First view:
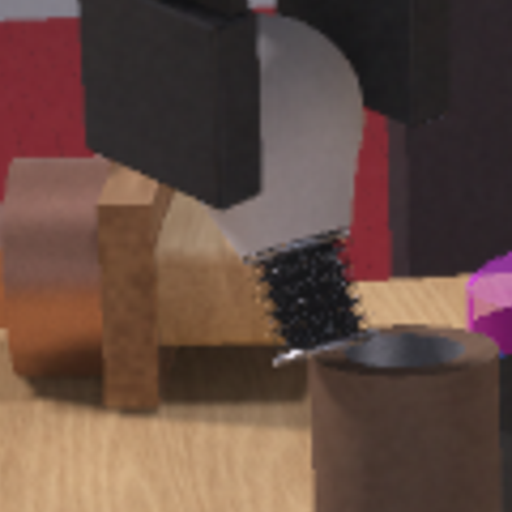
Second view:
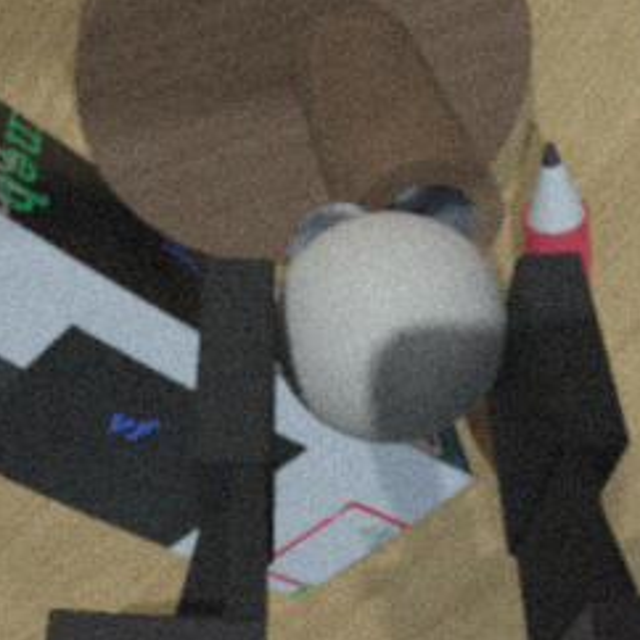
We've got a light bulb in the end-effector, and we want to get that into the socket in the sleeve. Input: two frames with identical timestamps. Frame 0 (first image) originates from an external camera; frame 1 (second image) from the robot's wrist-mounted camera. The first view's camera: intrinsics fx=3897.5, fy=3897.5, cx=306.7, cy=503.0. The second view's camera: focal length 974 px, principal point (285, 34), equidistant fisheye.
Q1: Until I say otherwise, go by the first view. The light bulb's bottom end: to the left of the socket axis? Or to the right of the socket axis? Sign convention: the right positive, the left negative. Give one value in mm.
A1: -9.5

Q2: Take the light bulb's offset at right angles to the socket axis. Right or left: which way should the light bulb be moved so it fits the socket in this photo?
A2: right

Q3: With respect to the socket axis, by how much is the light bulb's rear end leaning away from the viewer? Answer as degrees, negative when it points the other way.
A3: 16

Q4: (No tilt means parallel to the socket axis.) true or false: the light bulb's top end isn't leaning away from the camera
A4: false

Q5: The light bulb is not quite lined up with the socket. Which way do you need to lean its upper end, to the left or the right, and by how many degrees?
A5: To the right, 14°

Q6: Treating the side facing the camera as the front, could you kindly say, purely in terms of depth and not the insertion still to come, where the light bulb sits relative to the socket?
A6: In front of it
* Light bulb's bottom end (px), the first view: (327, 352)
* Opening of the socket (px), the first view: (404, 350)
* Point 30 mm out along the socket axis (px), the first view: (399, 114)
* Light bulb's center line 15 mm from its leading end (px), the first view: (293, 234)
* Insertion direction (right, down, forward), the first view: [0.03, 0.95, 0.31]
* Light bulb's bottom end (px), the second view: (338, 248)
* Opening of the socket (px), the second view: (426, 228)
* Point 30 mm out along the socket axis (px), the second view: (490, 378)
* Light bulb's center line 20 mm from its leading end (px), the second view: (370, 297)
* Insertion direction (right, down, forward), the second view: [-0.14, -0.44, 0.89]
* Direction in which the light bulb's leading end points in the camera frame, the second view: [-0.13, -0.08, 0.99]
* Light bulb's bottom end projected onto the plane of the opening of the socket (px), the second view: (335, 237)
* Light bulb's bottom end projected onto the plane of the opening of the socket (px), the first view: (327, 372)
